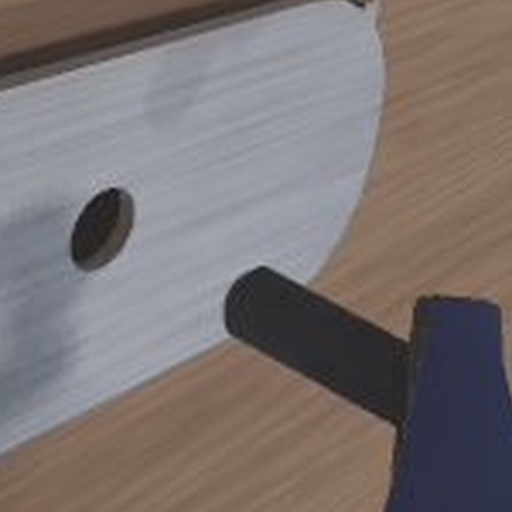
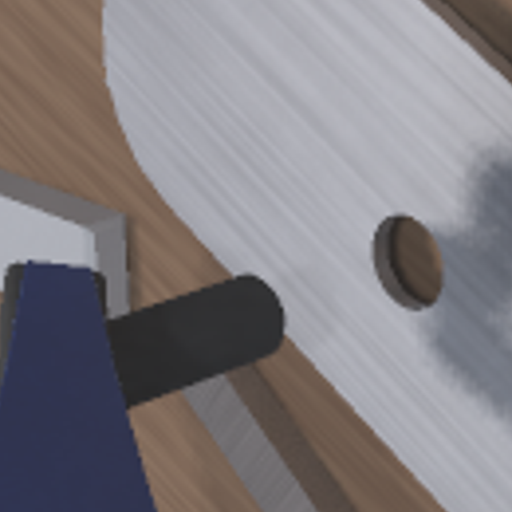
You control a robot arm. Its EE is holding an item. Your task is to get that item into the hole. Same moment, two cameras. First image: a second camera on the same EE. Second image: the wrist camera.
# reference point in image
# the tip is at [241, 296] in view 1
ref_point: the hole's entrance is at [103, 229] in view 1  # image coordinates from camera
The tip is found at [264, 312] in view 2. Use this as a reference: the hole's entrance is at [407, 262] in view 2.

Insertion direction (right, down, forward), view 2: [0.76, -0.30, 0.57]
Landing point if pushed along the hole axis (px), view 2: [401, 263]
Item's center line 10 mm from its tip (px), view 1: [322, 341]
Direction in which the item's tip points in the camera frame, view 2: [0.76, -0.30, 0.57]
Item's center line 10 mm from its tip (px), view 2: [177, 343]
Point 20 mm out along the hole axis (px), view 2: [247, 320]
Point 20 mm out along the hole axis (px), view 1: [258, 314]
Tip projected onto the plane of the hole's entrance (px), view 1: [107, 223]
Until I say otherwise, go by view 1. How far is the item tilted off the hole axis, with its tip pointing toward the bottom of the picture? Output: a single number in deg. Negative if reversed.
0
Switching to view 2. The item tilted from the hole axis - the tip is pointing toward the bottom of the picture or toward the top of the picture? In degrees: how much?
0 deg
